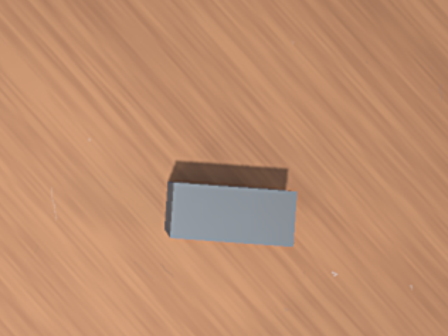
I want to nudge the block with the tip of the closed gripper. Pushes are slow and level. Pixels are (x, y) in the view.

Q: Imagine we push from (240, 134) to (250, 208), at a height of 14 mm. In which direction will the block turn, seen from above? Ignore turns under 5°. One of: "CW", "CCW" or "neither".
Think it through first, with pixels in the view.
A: In the view, it goes mostly down.
The center of mass is at (226, 211).
The push's line passes right of the center of mass.
Pushing down, right of the center of mass, turns it clockwise.
Answer: CW
